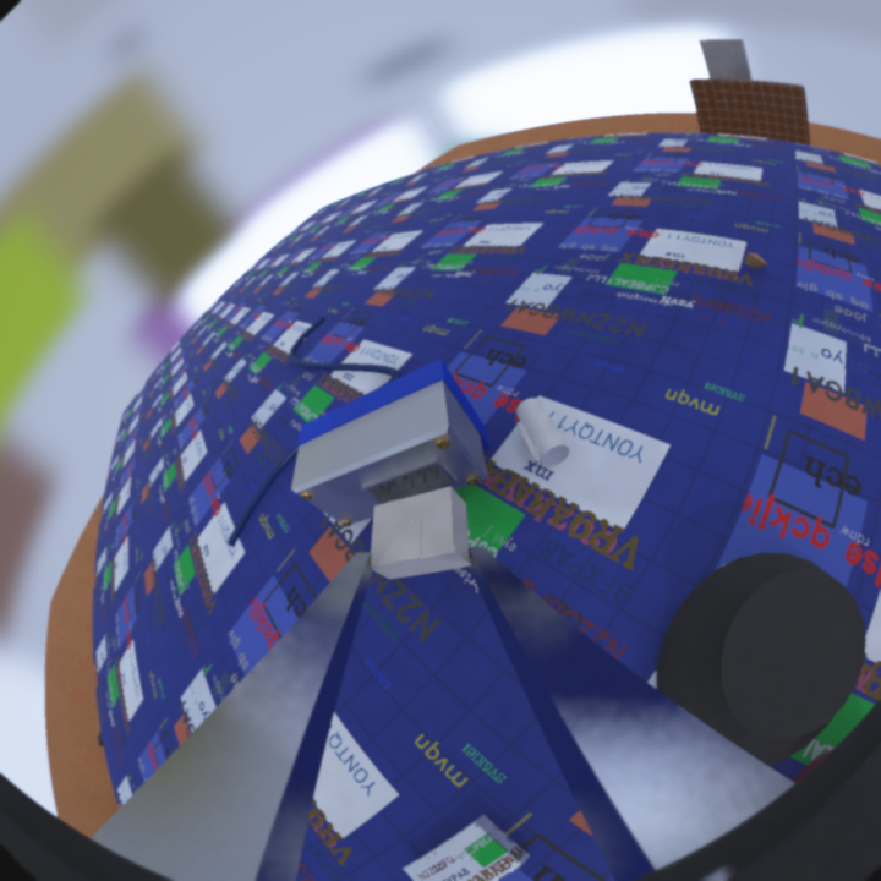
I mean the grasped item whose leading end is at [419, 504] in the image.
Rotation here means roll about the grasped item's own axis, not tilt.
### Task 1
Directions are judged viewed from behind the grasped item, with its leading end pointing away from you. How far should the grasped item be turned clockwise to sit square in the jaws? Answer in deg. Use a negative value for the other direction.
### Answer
+27

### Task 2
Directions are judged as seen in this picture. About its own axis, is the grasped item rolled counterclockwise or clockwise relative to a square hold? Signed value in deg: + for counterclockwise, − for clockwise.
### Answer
+27

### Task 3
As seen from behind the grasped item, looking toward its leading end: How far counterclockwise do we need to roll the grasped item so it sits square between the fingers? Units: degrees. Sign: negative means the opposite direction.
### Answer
-27
